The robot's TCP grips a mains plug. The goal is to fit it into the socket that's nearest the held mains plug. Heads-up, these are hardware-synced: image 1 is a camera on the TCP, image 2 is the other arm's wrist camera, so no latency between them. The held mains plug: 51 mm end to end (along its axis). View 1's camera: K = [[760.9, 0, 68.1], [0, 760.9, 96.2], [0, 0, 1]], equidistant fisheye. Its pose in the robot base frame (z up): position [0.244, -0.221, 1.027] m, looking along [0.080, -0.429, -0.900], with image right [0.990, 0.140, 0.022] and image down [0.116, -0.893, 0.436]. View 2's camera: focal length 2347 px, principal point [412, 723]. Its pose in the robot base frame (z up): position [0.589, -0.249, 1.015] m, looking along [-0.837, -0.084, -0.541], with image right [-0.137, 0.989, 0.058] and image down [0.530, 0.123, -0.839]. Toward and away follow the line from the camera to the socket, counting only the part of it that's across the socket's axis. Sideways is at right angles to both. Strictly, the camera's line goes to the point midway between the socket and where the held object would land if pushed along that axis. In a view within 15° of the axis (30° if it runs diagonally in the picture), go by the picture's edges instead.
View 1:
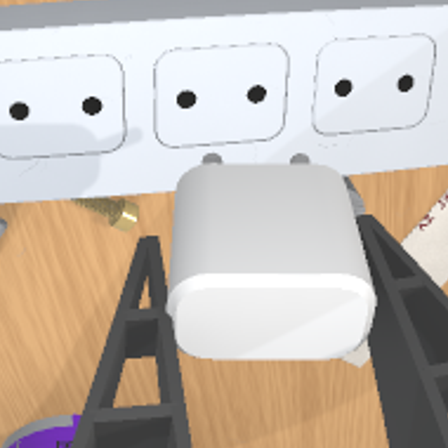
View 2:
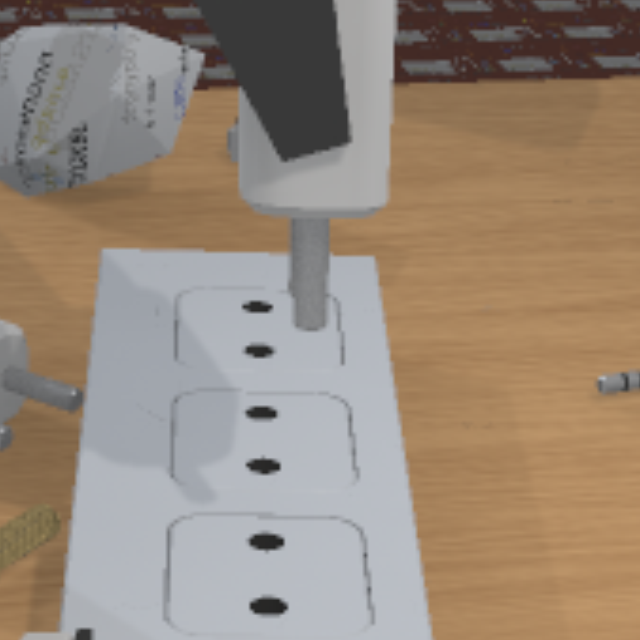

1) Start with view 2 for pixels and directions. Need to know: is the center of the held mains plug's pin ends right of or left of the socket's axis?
Right

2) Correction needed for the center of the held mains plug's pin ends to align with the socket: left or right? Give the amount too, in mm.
4.3 mm left

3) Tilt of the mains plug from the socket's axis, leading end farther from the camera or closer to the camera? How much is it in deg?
10° closer

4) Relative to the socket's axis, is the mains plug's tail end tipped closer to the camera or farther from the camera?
Farther

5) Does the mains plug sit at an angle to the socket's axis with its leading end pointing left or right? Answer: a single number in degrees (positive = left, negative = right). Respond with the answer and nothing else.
0

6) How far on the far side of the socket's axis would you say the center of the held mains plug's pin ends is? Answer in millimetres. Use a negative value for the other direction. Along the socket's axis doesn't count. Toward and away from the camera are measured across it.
0.9
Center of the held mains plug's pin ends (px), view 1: [256, 160]
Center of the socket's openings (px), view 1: [221, 96]
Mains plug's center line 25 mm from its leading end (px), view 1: [263, 229]
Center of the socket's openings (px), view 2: [267, 573]
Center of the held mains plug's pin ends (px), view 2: [306, 311]
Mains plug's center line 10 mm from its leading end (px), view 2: [309, 237]
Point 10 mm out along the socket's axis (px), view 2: [269, 511]
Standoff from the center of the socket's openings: 40.1 mm
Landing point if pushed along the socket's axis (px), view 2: [297, 571]
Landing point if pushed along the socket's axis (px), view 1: [219, 82]

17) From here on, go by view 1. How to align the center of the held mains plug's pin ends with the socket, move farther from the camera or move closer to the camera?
Farther
